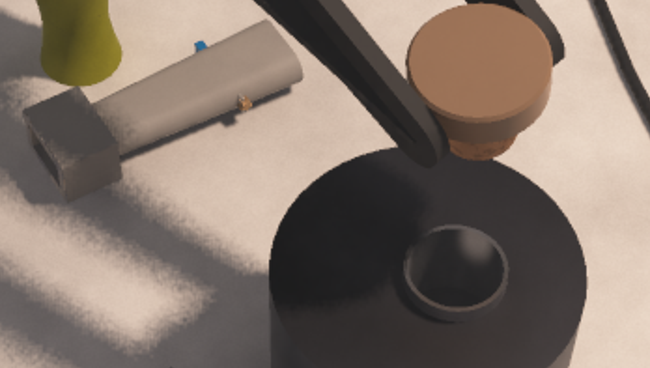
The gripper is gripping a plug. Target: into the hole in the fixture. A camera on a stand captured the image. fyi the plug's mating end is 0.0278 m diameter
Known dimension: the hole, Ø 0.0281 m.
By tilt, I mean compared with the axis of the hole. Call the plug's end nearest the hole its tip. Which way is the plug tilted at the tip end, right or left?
Right

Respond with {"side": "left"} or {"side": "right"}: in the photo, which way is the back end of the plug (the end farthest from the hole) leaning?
{"side": "left"}

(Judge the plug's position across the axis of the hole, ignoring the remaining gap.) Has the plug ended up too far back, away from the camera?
Yes

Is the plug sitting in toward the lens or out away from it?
out

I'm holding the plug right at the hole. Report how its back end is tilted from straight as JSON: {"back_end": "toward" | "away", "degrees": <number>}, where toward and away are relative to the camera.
{"back_end": "toward", "degrees": 6.1}

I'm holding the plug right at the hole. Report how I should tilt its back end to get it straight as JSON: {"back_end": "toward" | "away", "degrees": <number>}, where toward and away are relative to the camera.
{"back_end": "away", "degrees": 6.1}
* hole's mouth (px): (456, 267)
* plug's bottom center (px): (478, 127)
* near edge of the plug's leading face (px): (474, 160)
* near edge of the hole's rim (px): (450, 307)
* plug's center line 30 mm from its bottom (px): (478, 64)
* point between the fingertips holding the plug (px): (497, 112)
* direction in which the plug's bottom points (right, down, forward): [0.09, 0.48, 0.87]
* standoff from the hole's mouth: 39.0 mm
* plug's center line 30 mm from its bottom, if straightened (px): (488, 55)
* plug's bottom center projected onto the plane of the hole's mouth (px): (467, 209)
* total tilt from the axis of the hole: 7.4 deg
